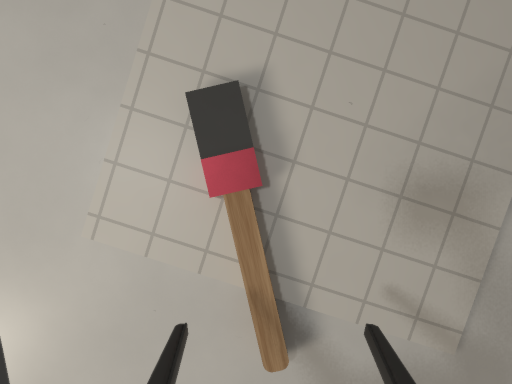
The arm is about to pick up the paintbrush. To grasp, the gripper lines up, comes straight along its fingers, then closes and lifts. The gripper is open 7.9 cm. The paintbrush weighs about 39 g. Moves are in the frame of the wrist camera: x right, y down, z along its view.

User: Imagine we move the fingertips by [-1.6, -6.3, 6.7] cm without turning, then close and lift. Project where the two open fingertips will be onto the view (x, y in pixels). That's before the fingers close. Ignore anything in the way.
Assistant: [188, 187] and [304, 188]

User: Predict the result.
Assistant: It's held firmly, and lifts cleanly.

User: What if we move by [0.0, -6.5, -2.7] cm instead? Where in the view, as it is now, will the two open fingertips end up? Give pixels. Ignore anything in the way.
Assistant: [169, 180] and [393, 181]

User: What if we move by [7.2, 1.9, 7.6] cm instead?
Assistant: [313, 302] and [423, 303]

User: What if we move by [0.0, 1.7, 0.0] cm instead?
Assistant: [187, 366] and [364, 366]

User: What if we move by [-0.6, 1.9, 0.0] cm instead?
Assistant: [175, 370] and [351, 371]
